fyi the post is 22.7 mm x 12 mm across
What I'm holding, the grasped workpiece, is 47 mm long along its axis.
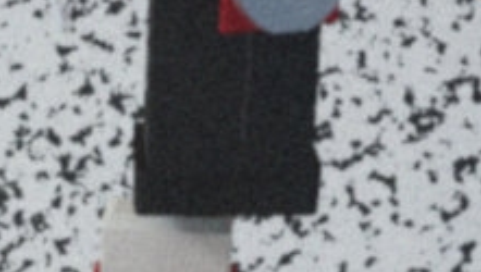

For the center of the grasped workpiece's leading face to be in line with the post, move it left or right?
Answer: left
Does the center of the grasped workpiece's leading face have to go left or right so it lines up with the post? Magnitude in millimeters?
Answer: 9.0 mm left
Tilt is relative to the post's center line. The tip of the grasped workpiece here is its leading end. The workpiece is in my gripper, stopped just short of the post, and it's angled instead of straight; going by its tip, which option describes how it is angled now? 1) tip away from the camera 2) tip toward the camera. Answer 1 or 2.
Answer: 1
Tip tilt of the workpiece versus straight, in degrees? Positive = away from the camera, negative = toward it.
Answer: +5°
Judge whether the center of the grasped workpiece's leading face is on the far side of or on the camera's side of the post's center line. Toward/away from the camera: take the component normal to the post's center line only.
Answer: camera's side
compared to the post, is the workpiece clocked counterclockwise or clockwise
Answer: counterclockwise
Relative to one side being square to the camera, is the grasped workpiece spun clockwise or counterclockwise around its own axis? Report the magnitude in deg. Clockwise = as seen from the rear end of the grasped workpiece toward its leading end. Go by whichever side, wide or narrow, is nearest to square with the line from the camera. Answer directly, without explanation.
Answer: 6° counterclockwise
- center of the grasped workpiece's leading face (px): (221, 191)
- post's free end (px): (168, 207)
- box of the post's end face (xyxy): [106, 194, 227, 221]
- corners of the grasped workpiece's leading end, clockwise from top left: (132, 167), (302, 167), (319, 217), (133, 217)
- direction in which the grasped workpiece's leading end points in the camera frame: [-0.02, 0.83, 0.55]
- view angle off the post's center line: 69°
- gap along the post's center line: 4.9 mm
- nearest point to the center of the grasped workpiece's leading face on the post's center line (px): (169, 180)
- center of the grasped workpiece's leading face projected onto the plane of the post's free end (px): (220, 218)
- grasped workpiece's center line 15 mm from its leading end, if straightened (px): (226, 103)
